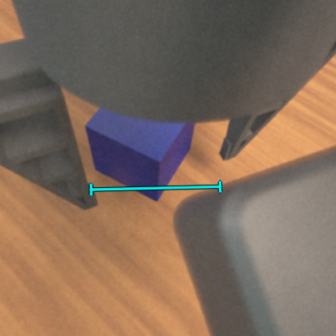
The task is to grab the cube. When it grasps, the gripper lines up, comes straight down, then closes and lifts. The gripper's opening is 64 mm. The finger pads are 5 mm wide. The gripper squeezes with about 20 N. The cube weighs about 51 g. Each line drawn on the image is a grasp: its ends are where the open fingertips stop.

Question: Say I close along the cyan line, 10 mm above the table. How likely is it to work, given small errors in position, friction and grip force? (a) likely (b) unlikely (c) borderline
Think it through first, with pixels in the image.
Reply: Open fingertips: (91, 189) and (220, 186)
Way in: clear.
The fingers overlap it by 29 mm from their tips.
They meet a corner or a slope.
That's too steep for friction to hold.
Answer: b
